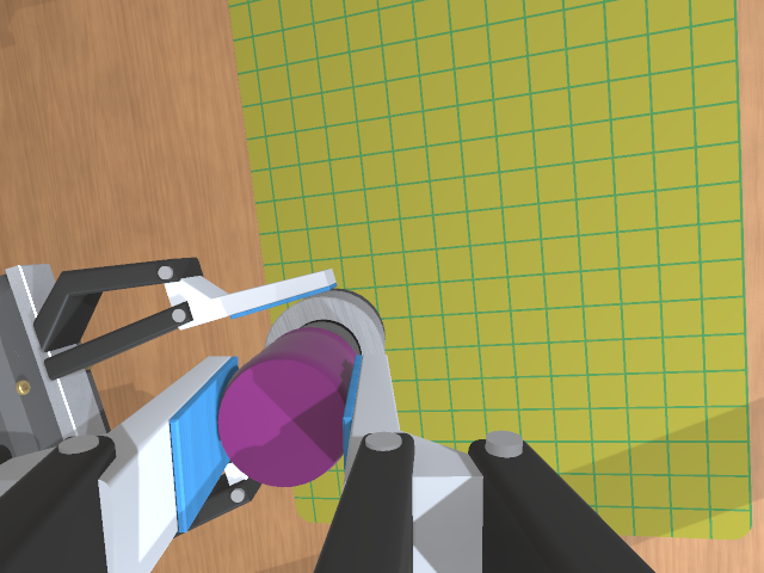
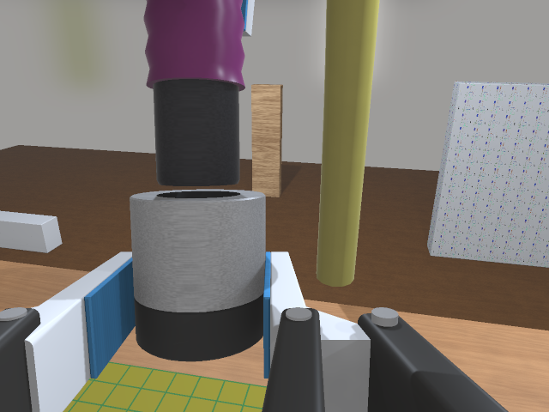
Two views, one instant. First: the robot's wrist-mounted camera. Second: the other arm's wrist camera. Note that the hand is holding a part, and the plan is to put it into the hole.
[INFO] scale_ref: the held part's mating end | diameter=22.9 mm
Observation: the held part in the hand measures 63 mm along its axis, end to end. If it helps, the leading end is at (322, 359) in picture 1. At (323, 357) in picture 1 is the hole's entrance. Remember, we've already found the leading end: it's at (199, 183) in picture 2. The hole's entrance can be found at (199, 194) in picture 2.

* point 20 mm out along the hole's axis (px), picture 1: (315, 371)
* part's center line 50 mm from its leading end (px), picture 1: (294, 404)
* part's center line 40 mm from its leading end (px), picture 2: (195, 34)
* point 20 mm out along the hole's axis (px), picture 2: (197, 121)
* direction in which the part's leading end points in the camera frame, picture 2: [0.00, 0.99, 0.12]
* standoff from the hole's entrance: 3.0 mm
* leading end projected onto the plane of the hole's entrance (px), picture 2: (199, 194)
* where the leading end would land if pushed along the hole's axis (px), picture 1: (323, 357)
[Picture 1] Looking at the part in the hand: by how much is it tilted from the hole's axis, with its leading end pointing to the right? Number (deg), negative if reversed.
0
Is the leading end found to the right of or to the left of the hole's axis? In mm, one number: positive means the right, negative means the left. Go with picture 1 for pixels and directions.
0.0
